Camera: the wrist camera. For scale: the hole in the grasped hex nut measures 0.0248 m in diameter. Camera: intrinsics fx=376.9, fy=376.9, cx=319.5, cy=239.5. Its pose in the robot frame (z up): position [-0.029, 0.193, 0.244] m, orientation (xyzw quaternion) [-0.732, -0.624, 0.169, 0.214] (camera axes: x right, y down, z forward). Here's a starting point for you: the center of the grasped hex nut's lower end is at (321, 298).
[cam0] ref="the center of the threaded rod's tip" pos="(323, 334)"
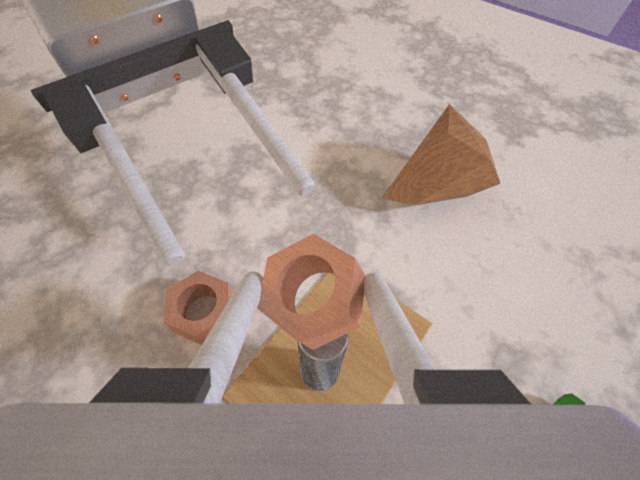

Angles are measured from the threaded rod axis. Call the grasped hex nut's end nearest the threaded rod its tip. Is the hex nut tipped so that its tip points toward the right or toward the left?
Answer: Its tip points toward the right.
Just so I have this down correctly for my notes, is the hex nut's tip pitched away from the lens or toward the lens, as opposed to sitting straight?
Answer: Away
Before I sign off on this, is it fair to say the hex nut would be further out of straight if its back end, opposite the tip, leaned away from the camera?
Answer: No
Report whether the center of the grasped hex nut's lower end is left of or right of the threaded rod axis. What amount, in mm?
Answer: Left, 2 mm
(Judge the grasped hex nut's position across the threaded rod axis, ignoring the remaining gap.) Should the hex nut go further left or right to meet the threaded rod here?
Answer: right
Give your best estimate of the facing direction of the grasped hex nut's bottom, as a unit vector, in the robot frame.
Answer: [-0.02, 0.34, -0.94]
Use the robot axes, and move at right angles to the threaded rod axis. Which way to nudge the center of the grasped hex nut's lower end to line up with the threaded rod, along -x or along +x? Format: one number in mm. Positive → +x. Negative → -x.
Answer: 12
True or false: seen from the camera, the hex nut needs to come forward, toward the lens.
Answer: True
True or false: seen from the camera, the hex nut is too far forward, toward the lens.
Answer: False
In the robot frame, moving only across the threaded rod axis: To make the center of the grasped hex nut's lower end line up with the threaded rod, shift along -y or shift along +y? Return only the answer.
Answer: -y
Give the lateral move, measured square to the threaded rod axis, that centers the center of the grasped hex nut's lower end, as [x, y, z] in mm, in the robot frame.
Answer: [12.3, -0.9, 0.0]
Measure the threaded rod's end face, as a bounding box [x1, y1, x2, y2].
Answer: [299, 311, 346, 359]
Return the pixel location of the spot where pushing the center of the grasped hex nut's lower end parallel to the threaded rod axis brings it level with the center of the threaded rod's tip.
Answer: (320, 309)
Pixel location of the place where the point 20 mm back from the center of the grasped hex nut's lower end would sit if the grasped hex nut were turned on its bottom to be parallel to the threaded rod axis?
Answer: (322, 279)
